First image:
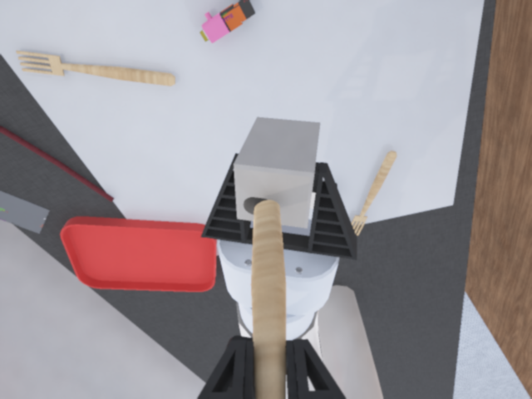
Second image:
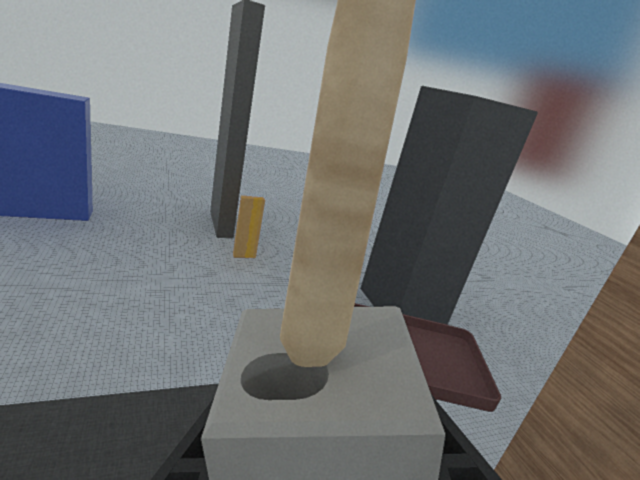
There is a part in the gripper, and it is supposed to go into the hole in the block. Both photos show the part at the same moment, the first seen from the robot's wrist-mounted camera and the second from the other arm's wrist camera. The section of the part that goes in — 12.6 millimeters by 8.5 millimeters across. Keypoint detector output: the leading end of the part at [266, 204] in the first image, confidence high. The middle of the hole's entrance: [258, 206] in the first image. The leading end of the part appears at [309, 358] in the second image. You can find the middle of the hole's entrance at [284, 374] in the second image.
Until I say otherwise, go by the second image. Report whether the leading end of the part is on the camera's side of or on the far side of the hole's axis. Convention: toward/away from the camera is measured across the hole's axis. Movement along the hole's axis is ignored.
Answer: Far side

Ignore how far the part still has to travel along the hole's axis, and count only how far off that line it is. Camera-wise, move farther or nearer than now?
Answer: Nearer

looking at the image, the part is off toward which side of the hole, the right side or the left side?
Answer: the right side

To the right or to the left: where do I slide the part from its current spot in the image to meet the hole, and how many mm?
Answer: To the left, 5 mm

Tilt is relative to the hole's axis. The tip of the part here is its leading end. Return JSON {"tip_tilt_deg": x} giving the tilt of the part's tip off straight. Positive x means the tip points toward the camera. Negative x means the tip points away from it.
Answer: {"tip_tilt_deg": 8}

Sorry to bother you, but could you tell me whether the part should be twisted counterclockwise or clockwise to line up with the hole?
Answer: Clockwise

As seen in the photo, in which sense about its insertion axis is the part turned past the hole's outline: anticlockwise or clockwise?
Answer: anticlockwise

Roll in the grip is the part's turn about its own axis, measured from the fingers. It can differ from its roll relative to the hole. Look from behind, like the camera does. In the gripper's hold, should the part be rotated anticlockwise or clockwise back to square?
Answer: It should be rotated clockwise by 14 degrees.

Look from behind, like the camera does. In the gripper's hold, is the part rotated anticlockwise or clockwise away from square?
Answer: It's rotated anticlockwise by 14 degrees.

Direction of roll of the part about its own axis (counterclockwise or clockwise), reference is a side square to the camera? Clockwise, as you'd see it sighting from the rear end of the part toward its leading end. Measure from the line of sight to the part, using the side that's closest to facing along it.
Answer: Counterclockwise

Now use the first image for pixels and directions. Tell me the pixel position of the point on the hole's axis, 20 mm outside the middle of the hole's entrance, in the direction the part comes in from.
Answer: [249, 234]

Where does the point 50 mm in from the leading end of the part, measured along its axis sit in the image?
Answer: [268, 276]

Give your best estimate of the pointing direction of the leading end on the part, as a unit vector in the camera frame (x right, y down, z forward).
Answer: [-0.01, -0.51, 0.86]

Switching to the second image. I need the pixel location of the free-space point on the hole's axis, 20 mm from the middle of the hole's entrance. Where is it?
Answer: [278, 278]

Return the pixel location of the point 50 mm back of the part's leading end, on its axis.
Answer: [362, 77]

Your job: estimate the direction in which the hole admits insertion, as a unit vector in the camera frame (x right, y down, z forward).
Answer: [0.02, 0.92, 0.39]

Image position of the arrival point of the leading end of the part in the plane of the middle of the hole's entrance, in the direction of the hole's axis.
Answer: [309, 363]

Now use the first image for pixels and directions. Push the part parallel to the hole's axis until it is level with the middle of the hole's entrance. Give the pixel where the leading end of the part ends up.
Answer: [267, 203]

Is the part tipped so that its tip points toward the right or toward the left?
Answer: Its tip points toward the left.

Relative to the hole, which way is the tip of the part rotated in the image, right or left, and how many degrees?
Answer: Left, 9 degrees
